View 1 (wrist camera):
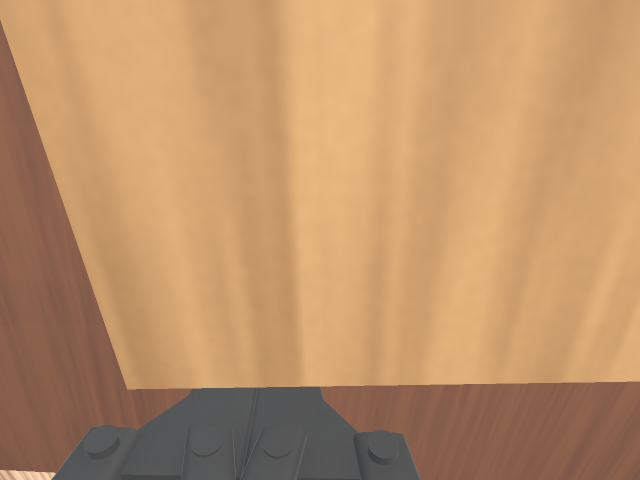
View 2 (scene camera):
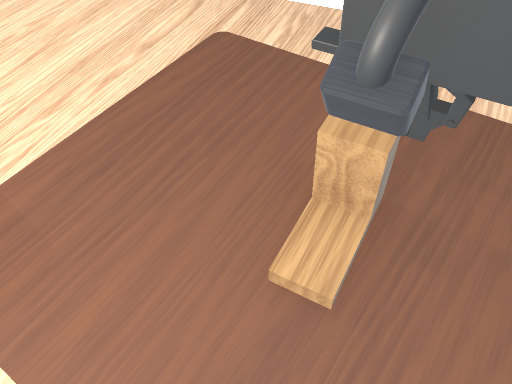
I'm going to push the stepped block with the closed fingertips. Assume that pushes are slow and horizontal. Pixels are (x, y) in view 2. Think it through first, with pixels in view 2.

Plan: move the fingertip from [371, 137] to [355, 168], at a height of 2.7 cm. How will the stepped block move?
Center of mass: [345, 188]
The line of the push goes through the center of mass.
That leaves almost no lever to turn it.
Answer: It slides along with almost no turn.
